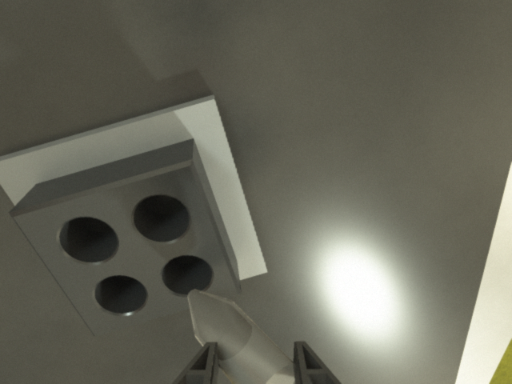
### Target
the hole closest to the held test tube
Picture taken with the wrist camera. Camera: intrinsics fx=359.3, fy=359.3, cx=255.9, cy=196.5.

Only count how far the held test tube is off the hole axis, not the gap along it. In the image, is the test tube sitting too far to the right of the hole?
Yes
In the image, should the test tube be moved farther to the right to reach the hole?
No
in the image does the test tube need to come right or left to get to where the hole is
left
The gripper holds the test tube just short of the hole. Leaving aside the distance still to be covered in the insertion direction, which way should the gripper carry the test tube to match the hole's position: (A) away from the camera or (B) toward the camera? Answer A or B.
B
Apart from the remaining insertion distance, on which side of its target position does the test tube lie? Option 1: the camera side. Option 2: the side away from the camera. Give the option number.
2
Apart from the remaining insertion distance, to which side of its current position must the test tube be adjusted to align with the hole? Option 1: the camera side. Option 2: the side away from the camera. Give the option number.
1
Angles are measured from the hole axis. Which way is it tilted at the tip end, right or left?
left
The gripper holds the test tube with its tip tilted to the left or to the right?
The tip is tilted to the left.
